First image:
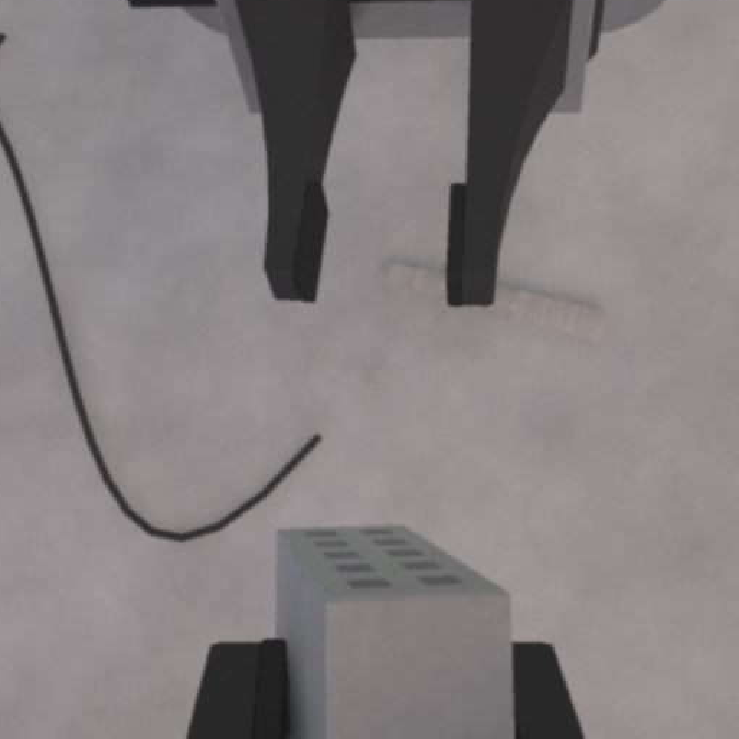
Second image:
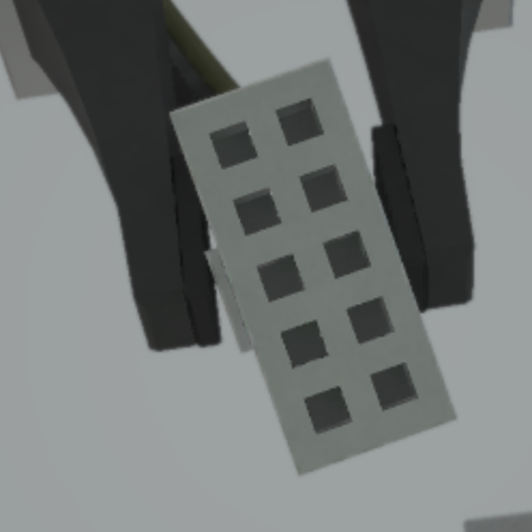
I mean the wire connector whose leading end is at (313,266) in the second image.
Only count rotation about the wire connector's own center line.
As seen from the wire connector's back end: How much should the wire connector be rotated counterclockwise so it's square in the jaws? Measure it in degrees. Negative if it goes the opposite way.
11
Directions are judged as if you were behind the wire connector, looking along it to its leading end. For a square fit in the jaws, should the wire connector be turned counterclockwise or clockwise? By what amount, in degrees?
Counterclockwise, 11 degrees
